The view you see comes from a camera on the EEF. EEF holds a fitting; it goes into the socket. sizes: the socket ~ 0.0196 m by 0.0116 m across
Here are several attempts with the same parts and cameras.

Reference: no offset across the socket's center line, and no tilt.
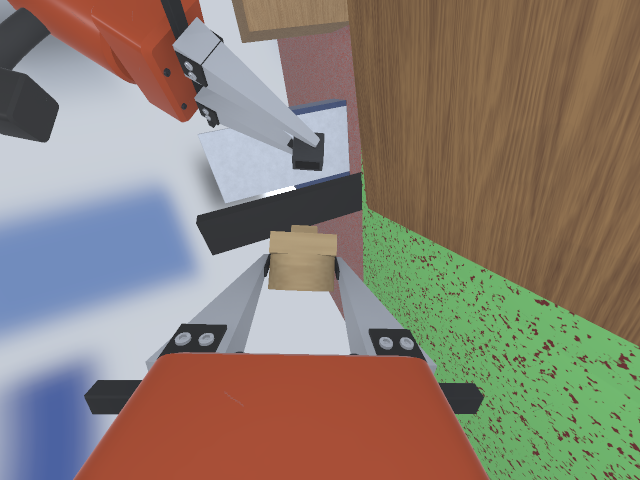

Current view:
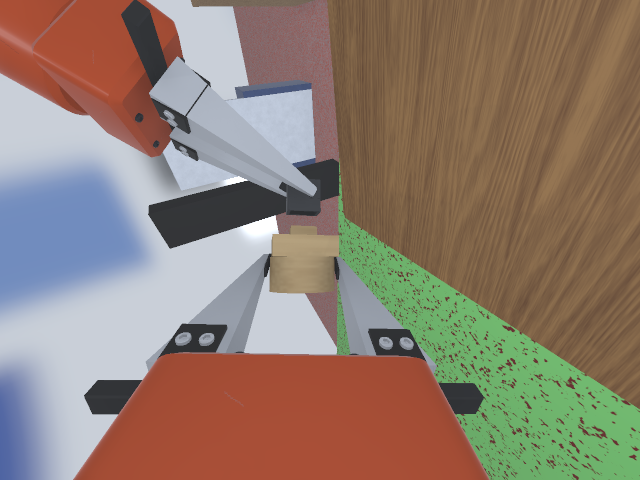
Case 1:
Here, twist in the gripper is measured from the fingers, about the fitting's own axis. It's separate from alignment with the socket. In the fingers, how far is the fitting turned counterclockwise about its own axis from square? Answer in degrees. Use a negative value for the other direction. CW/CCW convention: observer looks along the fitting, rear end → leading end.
-9

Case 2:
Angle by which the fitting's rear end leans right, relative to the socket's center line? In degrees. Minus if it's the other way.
0

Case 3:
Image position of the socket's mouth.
(302, 213)

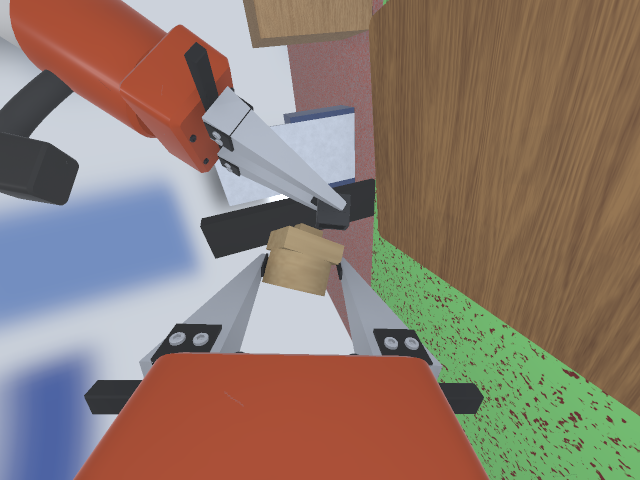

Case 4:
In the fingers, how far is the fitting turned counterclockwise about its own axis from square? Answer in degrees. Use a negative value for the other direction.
-27

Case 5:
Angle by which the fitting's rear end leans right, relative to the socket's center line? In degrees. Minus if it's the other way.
-9

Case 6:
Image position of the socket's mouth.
(331, 226)

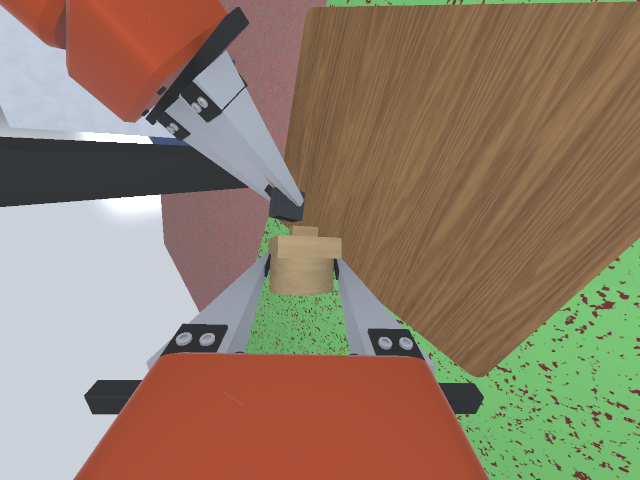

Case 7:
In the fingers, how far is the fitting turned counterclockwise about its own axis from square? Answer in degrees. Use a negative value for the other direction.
-18

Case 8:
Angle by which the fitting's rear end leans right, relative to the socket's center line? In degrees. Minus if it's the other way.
5

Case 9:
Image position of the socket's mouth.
(285, 218)
